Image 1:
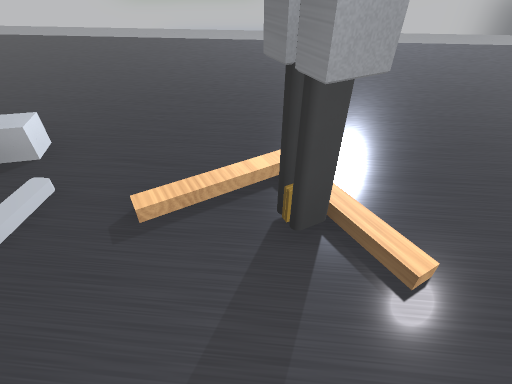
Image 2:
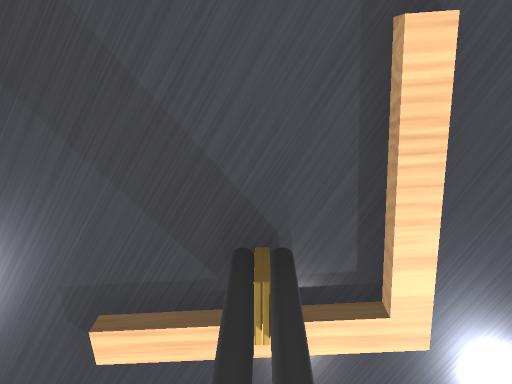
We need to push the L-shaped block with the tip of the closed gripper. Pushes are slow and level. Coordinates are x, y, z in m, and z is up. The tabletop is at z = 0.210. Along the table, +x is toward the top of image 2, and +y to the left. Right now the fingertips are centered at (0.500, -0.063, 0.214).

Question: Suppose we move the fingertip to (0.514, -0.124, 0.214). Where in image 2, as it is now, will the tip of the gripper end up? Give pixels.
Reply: (436, 242)

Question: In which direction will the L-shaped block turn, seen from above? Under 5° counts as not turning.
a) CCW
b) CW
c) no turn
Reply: c
